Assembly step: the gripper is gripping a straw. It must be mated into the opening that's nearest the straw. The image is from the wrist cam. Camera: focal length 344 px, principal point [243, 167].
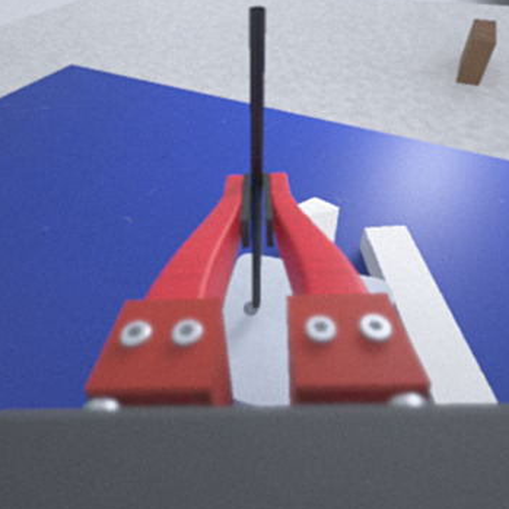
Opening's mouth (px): [250, 308]
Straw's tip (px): [256, 304]
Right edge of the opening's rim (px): [258, 307]
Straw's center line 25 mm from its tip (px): [256, 278]
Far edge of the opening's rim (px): [250, 301]
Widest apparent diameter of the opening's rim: 15 px
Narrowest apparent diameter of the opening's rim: 15 px
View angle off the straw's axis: 29 degrees
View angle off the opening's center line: 28 degrees
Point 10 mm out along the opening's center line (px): [250, 298]
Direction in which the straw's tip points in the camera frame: [0.02, 0.78, 0.63]
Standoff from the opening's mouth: 3.4 mm
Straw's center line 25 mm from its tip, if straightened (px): [254, 278]
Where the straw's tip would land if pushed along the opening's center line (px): [256, 307]

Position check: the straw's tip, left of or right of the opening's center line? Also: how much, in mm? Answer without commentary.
3.1 mm right

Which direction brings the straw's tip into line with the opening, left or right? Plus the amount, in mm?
3.1 mm left
